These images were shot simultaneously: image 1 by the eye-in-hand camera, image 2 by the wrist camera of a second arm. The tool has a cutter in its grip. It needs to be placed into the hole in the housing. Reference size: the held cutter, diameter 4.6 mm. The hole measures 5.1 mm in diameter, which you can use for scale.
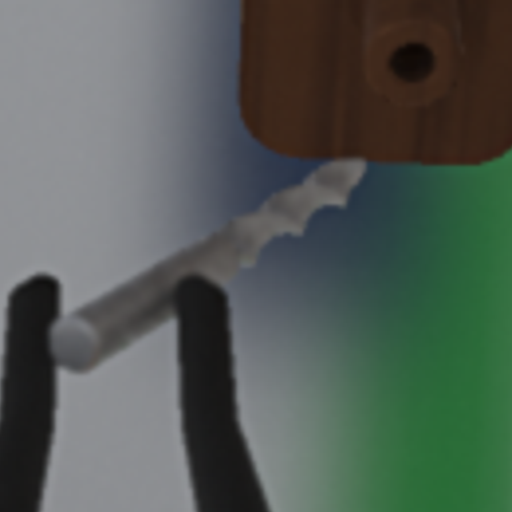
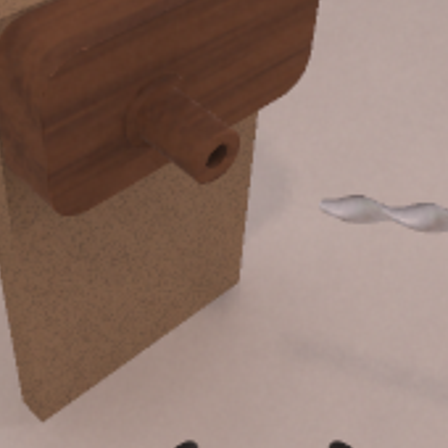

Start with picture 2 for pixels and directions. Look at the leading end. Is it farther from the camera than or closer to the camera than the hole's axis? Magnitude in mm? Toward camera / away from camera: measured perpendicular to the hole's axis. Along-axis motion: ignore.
Closer, 5.2 mm
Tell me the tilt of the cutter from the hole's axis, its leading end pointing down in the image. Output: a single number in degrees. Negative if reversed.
26.5
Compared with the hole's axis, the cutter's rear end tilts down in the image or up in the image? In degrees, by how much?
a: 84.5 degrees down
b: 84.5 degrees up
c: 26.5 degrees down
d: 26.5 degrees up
d
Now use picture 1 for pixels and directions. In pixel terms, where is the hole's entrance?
[413, 64]
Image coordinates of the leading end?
[349, 175]
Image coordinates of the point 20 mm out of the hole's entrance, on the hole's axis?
[416, 160]
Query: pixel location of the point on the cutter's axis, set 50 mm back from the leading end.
[128, 312]
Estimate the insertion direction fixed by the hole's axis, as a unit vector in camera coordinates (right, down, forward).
[0.11, -0.39, 0.91]
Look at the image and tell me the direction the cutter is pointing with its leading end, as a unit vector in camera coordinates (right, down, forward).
[0.45, -0.07, 0.89]
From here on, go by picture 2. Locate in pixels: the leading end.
[325, 205]
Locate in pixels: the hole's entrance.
[218, 158]
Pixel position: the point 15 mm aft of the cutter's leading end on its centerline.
[414, 216]
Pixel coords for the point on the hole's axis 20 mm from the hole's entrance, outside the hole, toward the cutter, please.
[301, 222]
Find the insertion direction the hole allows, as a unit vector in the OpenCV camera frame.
[-0.71, -0.56, 0.42]
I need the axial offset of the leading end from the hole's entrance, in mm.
23.8 mm
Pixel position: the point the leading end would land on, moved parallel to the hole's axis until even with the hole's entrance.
[221, 128]
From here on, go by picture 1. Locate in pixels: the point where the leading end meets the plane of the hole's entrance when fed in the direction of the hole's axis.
[352, 61]
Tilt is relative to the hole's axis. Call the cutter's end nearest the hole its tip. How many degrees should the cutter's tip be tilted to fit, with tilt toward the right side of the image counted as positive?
-19.7°
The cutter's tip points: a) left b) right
b
